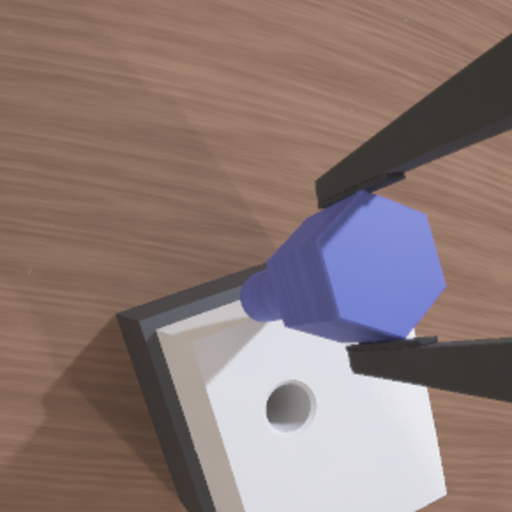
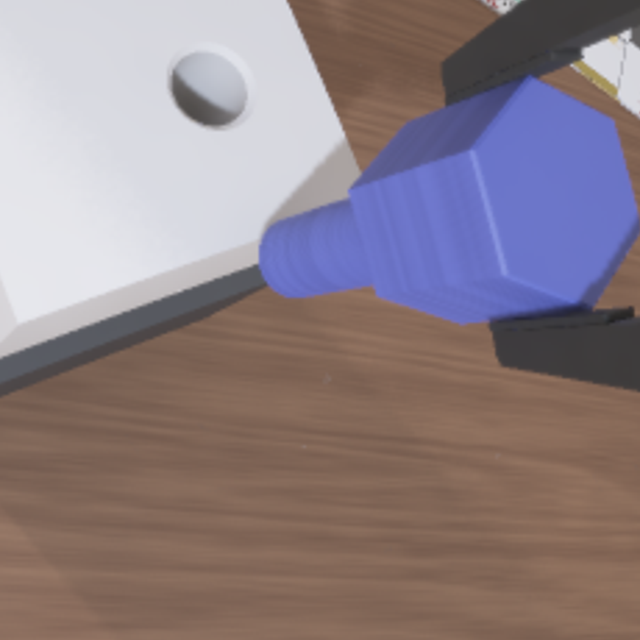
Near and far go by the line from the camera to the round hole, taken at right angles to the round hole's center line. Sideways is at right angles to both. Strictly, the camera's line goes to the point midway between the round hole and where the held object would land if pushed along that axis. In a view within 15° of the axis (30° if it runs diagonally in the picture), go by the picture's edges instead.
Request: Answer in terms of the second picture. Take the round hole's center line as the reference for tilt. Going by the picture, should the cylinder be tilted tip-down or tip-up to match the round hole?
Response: tip-down
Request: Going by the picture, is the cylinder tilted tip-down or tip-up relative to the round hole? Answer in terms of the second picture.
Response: tip-up
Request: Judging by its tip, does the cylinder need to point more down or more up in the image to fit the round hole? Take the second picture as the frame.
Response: down
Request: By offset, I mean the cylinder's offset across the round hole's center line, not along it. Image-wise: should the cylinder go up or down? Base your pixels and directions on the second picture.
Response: Up
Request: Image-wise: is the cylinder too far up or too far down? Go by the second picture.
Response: Too far down
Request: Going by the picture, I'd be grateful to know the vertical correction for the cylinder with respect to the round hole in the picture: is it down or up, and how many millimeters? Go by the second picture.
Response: Up, 37 mm
